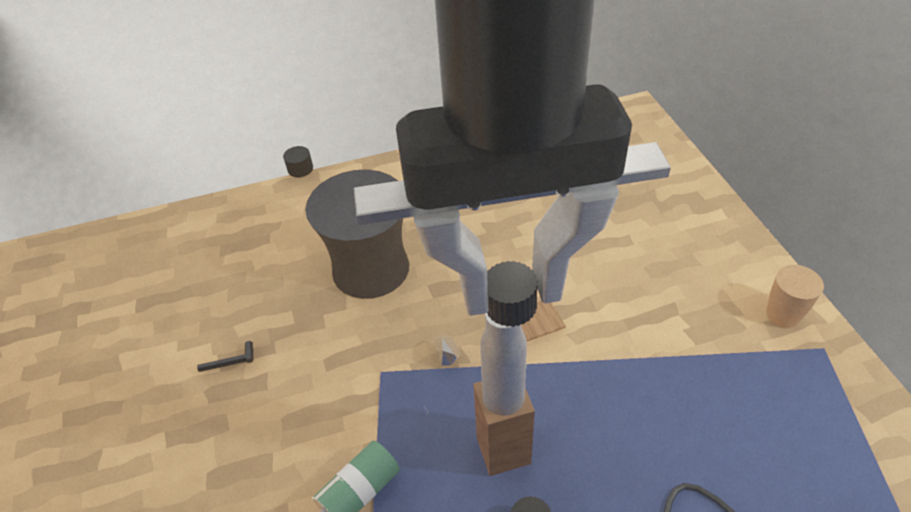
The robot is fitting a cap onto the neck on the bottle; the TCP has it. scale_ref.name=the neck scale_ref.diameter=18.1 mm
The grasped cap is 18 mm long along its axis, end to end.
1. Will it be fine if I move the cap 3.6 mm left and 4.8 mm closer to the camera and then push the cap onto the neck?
Not yet. That move goes the wrong way. Shift the cap 3.6 mm left and 4.8 mm farther from the camera. Then guide it straight on.
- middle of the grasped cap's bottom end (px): (510, 305)
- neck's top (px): (503, 313)
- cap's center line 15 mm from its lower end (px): (510, 285)
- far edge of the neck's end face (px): (503, 298)
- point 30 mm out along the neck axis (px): (503, 274)
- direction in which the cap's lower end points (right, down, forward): [0.08, 0.66, 0.75]
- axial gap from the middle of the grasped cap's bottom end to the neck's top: 12.6 mm
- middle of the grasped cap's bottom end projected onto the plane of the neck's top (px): (510, 321)
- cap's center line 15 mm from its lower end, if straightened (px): (511, 285)
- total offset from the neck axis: 6.0 mm
